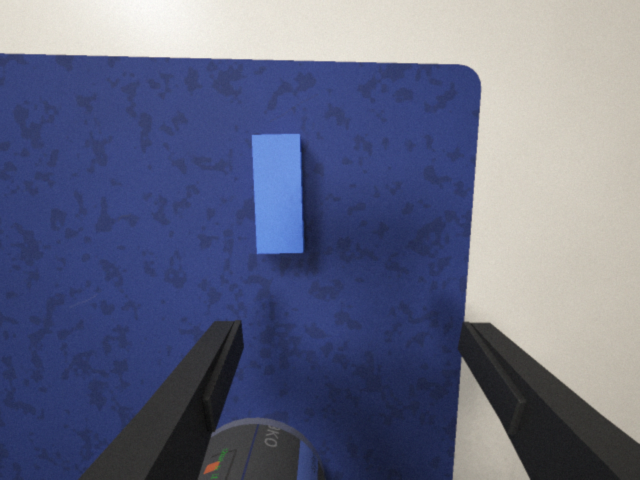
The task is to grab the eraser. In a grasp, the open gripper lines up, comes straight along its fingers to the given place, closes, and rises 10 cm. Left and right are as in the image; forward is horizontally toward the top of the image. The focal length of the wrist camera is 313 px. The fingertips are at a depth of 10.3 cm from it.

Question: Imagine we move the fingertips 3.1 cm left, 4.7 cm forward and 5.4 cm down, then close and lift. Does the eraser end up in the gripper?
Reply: Yes.

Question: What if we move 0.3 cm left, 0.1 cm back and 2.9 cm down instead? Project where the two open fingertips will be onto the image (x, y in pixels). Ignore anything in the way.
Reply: [253, 309] and [422, 310]

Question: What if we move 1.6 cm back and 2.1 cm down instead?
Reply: [256, 351] and [433, 352]

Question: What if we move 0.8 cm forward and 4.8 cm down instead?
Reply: [267, 277] and [416, 278]

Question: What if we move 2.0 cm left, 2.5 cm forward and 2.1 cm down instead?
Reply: [203, 250] and [386, 251]

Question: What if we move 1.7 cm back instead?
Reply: [244, 383] and [457, 385]

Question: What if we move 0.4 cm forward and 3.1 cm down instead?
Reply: [260, 295] and [428, 296]
